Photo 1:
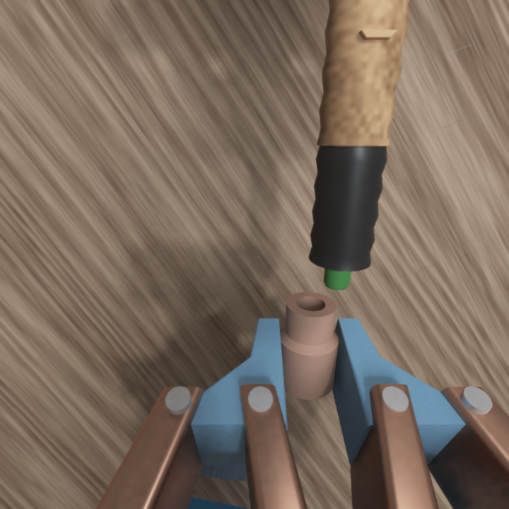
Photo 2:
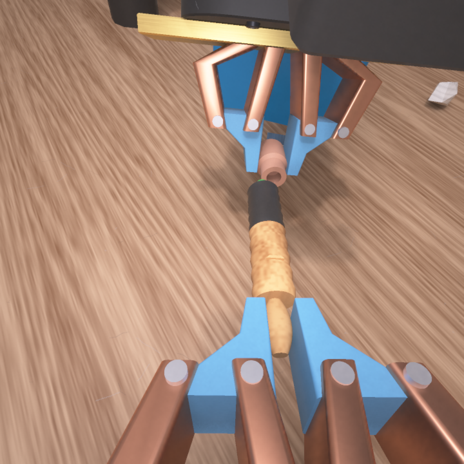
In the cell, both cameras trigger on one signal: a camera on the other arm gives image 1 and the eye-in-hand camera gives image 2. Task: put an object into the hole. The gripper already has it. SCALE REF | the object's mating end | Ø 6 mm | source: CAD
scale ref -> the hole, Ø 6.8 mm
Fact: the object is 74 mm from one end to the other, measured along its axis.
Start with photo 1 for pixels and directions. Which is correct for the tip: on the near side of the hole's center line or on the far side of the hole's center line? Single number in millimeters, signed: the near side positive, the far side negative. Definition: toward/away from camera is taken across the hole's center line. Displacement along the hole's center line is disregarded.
-2
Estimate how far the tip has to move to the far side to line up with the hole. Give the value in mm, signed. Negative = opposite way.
-2
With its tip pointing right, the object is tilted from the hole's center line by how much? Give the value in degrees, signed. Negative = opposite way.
0
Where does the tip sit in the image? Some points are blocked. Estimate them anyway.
(336, 285)
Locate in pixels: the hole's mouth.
(310, 303)
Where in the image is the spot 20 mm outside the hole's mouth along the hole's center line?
(317, 221)
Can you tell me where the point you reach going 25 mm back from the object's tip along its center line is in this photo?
(348, 175)
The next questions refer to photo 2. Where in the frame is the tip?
(261, 183)
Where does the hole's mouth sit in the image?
(273, 177)
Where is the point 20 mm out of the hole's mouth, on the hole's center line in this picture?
(278, 206)
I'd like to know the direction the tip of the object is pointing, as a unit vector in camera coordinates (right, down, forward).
[0.01, -0.73, 0.68]
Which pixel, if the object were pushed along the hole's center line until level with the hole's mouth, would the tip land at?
(261, 178)
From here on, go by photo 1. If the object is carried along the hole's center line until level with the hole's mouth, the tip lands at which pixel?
(334, 301)
